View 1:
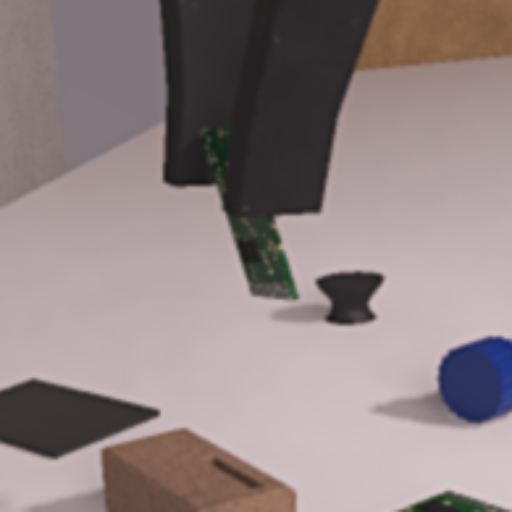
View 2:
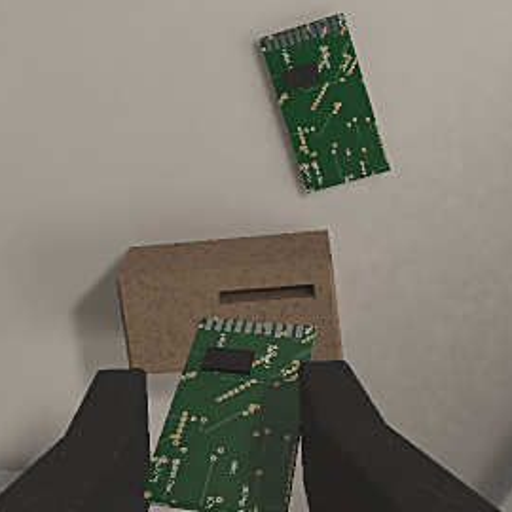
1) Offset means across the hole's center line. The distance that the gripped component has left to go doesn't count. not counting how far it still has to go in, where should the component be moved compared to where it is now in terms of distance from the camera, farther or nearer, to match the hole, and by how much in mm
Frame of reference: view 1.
nearer, 6 mm
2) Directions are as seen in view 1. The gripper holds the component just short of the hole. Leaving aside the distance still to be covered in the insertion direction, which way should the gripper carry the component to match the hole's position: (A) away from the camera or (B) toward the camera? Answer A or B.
B
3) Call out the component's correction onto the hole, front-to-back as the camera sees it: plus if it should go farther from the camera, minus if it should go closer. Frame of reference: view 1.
-6 mm
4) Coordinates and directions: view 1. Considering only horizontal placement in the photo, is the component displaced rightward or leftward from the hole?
It's displaced rightward.
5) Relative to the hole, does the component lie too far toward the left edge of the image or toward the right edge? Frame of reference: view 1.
It lies too far toward the right edge.
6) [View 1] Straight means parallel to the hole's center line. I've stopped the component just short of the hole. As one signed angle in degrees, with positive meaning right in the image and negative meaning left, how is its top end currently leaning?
-14°
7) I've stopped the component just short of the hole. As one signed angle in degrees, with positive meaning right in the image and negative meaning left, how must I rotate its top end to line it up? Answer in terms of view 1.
14°
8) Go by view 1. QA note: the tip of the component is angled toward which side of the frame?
Right
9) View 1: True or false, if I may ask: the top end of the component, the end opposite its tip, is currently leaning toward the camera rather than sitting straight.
False
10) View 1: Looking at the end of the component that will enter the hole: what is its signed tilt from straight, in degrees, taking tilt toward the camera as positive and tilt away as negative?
3°
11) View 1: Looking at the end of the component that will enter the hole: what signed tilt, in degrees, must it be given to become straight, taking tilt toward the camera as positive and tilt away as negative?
-3°
